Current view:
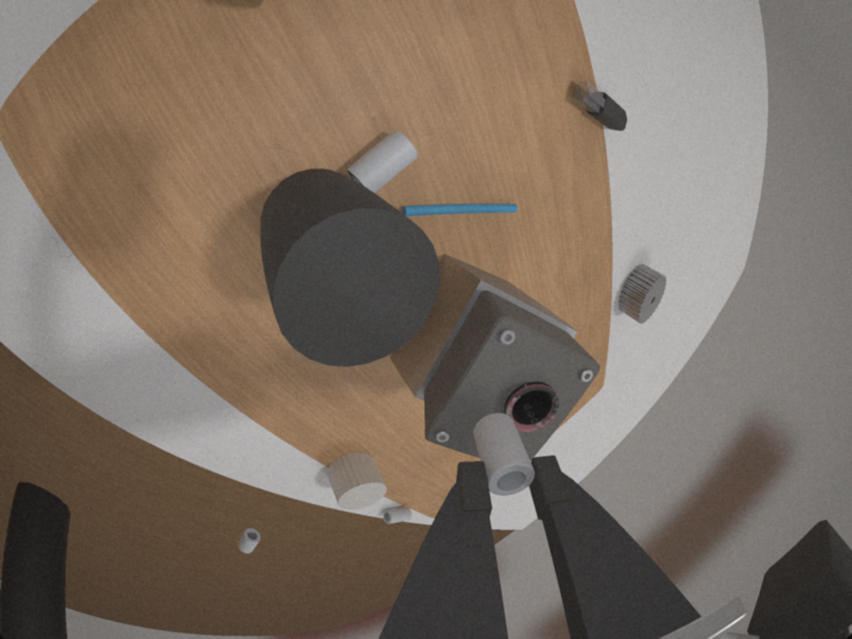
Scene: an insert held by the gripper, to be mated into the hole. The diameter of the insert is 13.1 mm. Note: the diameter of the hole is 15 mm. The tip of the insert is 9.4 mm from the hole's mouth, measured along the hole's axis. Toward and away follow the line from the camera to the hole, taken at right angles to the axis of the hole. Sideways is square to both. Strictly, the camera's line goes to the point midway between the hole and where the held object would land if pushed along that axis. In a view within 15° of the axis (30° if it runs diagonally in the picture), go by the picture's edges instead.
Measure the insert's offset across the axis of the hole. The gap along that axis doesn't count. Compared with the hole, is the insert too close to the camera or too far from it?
Too close

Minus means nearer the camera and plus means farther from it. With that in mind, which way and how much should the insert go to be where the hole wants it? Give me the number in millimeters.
+6.9 mm

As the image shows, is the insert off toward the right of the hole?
No

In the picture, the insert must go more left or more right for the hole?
More right
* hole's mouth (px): (533, 410)
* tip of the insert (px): (494, 429)
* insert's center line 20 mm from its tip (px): (509, 475)
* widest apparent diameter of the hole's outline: 43 px
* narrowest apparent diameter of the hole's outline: 32 px
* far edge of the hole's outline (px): (538, 424)
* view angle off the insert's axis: 43°
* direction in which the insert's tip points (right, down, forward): [-0.05, -0.34, 0.94]
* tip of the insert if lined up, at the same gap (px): (541, 426)
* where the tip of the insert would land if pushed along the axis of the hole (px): (488, 412)
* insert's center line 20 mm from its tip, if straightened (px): (507, 475)
